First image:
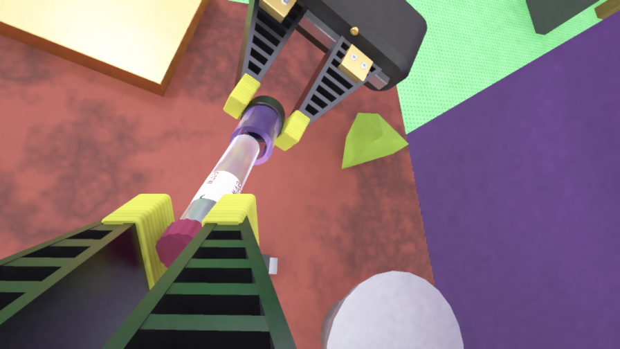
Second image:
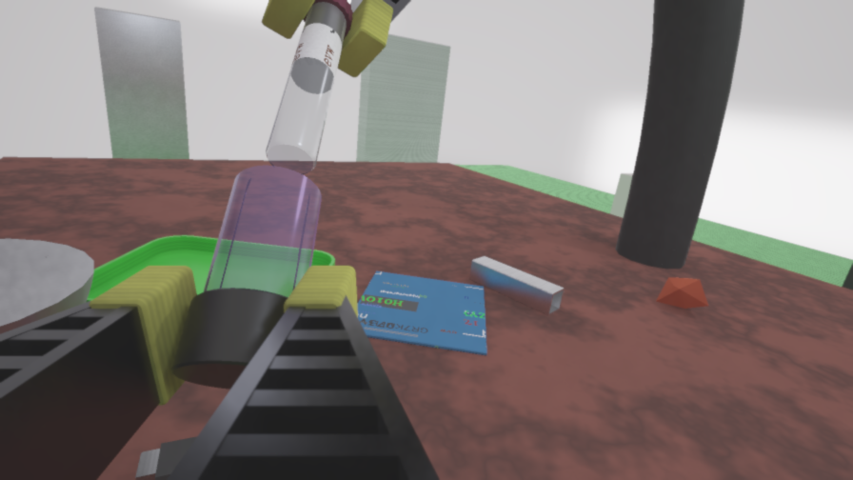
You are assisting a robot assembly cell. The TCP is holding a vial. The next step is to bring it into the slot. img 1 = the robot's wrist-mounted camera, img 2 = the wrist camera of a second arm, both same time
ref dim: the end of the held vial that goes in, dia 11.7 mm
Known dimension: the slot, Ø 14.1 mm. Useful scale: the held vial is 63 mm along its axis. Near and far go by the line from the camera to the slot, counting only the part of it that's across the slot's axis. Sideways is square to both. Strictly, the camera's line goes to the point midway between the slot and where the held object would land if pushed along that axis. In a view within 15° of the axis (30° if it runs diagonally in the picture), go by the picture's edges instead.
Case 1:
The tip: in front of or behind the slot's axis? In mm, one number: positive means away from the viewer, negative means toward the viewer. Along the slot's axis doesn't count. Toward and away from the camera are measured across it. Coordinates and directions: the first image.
-2.9
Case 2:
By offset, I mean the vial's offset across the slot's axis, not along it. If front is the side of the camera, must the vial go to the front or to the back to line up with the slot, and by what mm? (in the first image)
To the back, 2.9 mm.
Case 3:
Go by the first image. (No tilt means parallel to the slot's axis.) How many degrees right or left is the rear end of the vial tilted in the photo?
2° left.
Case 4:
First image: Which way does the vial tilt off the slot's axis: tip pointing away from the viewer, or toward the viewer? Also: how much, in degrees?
toward, 2°
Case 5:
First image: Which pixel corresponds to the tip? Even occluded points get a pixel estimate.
(246, 146)
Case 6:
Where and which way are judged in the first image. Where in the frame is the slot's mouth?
(251, 146)
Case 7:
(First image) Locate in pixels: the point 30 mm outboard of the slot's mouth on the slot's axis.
(235, 181)
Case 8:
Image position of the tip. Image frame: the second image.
(290, 160)
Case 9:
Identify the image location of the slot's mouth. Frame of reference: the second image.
(279, 192)
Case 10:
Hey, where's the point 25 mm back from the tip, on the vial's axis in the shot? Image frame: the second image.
(308, 90)
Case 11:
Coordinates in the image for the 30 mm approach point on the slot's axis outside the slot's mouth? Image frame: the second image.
(298, 101)
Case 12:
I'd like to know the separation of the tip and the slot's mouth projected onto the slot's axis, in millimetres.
7.4 mm
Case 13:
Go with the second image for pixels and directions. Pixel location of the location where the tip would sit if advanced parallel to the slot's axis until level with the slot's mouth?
(285, 185)
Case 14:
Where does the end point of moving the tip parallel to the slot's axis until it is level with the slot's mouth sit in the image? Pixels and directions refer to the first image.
(249, 139)
